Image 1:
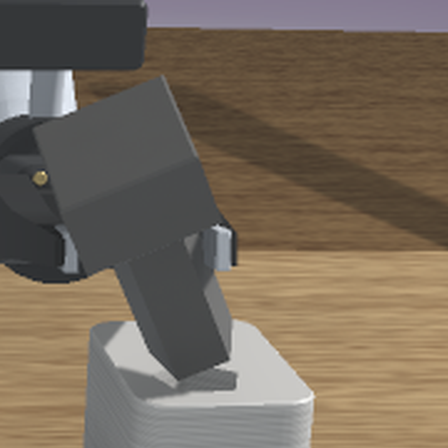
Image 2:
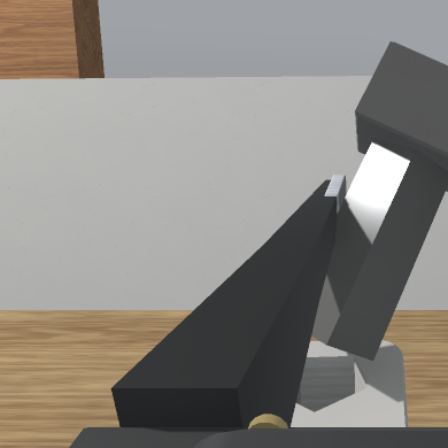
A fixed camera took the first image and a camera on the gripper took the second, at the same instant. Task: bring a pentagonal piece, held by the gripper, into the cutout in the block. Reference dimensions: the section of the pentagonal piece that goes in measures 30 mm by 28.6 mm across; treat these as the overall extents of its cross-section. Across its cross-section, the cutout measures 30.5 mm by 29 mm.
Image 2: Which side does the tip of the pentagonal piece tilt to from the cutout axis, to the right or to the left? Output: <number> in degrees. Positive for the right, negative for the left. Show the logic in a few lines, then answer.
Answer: Tip at (330, 338)
50 mm back along its center line: (394, 197)
If it were straight, that would be at (325, 184)
The difference has a component of 72.1 px to the right
At about 3.06 px/mm, that's 72.1 / 3.06 = 23.6 mm
Its back end leans asin(23.6 / 50) = 28° that way, so its tip points to the left
Answer: -28
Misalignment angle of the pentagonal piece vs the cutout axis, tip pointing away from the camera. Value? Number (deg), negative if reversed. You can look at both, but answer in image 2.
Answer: -19
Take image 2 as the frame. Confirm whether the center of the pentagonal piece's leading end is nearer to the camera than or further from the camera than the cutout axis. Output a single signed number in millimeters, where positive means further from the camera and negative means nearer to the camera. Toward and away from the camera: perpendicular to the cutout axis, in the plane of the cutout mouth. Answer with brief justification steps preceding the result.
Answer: Image 2: tip at (330, 338), cutout at (321, 378)
Image 1: tip at (194, 345), cutout at (198, 378)
Let g be the gap along the axis, d the offset away from image 2's camera, and s the offset to the right in image 2
s ≈ 3.0 mm
In image 2 it looks 11.4 mm out along the axis: 0.85 g + 0.53 d - 0.01 s = 11.4
In image 1 it looks 10.8 mm out along the axis: 0.94 g - 0.3 d - 0.14 s = 10.8
Solving: g = 12.4 mm, d = 1.6 mm
Answer: 1.6
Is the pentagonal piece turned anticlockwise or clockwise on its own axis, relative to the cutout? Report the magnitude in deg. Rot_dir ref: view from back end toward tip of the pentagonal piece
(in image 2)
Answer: 3 degrees clockwise
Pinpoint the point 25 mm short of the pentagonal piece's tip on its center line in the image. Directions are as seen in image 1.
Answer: (173, 294)
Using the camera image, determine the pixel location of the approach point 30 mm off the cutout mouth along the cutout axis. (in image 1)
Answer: (204, 293)
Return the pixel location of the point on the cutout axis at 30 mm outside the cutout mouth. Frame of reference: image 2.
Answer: (319, 288)
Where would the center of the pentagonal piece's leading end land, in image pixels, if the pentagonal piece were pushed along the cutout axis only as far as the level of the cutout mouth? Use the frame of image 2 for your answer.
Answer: (331, 374)
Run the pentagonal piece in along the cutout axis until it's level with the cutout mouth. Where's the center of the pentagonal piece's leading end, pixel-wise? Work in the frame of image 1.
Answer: (191, 380)
